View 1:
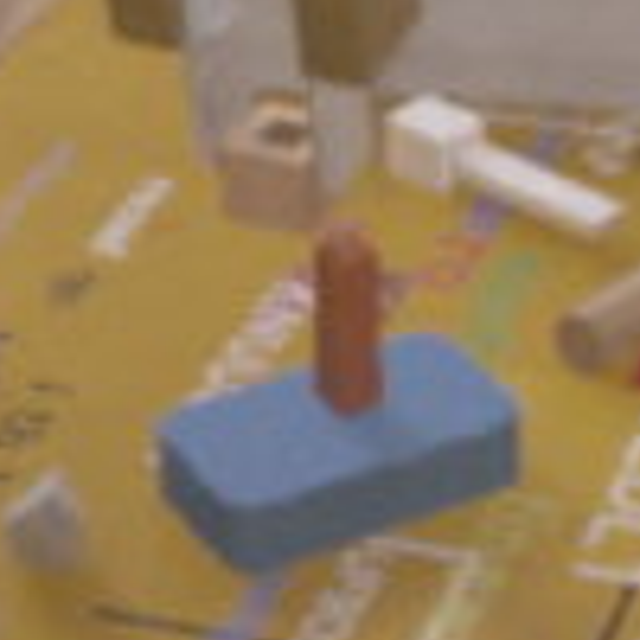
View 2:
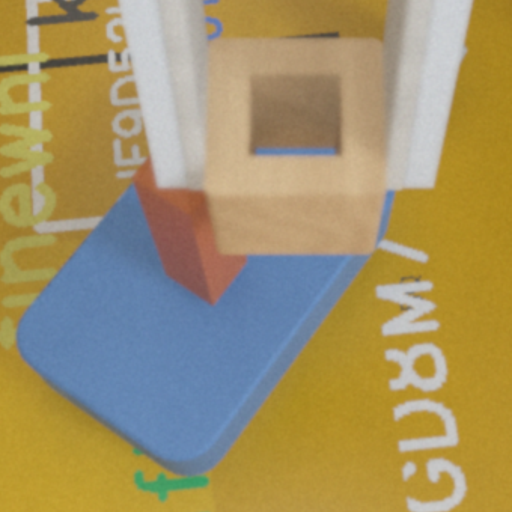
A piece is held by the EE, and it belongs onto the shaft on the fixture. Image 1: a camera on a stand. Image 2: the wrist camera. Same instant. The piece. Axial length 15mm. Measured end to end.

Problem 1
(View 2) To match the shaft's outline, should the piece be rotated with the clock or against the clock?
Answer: with
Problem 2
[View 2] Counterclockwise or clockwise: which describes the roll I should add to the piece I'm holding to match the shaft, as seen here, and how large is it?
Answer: Clockwise, 35°.
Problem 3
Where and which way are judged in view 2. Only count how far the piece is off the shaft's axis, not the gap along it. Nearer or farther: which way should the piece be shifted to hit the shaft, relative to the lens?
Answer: Farther
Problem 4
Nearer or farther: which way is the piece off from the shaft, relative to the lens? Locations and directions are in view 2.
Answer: Nearer
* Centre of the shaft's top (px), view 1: x=346, y=241
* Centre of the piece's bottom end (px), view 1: x=287, y=205
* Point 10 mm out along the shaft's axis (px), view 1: x=345, y=193
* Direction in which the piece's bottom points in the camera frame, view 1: [-0.01, 0.94, 0.34]
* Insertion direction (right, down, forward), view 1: [-0.01, 0.94, 0.34]
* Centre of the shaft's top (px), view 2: x=181, y=162
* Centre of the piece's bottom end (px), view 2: x=295, y=184
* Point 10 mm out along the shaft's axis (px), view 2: x=170, y=118
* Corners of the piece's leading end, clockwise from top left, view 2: x=220, y=116, x=370, y=116, x=374, y=255, x=216, y=255
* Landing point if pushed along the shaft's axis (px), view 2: x=295, y=192
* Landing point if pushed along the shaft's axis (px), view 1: x=287, y=216
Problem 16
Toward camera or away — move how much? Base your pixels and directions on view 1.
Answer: 10.2 mm toward the camera.
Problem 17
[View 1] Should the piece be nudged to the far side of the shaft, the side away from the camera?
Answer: No
